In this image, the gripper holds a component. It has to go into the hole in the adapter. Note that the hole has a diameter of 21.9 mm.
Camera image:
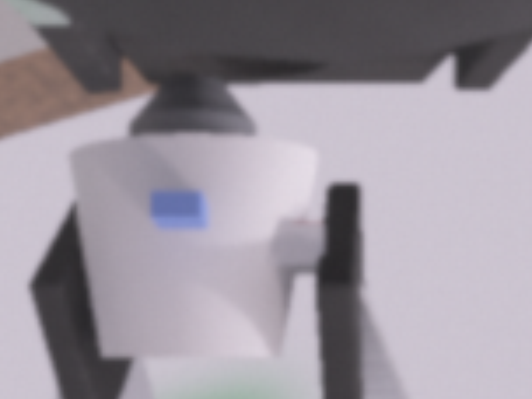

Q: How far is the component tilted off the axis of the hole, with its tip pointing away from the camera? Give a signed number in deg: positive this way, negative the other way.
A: 8

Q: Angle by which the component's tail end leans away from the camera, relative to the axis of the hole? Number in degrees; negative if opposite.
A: -8

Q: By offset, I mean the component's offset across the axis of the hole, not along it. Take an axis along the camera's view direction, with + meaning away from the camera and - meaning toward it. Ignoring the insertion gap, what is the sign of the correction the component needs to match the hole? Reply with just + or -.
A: -
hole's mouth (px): [248, 63]
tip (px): [193, 84]
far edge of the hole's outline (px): [246, 77]
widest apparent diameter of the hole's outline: 161 px
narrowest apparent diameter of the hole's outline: 30 px
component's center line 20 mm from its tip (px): [191, 217]
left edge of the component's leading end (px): [162, 84]
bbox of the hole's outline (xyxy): [168, 47, 329, 77]
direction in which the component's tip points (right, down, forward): [-0.01, -0.98, 0.18]
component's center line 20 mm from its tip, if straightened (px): [193, 219]
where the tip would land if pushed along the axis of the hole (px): [193, 79]
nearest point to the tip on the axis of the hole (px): [248, 69]
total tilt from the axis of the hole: 8°
